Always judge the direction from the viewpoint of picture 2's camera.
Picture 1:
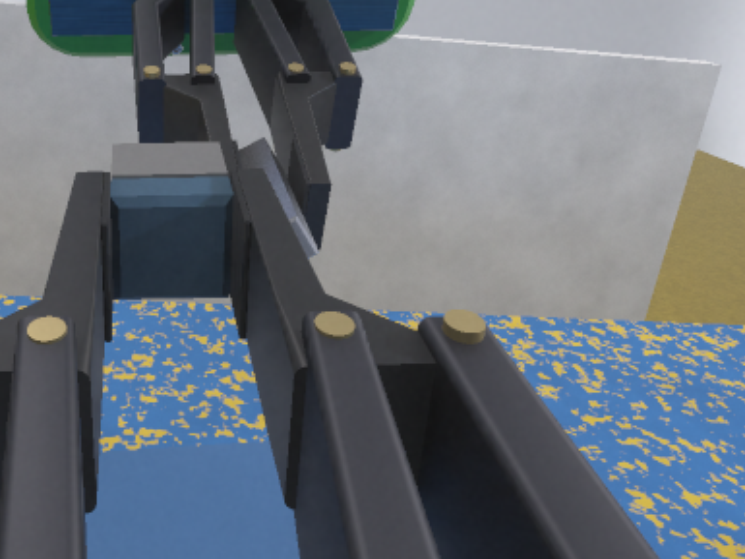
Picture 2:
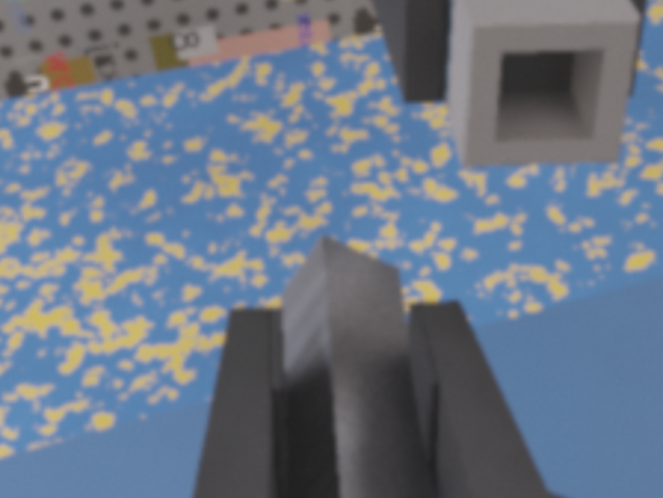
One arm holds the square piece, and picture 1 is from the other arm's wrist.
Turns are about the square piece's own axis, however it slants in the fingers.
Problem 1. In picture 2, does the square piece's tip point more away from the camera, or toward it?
away
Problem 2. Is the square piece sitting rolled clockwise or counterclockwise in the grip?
clockwise
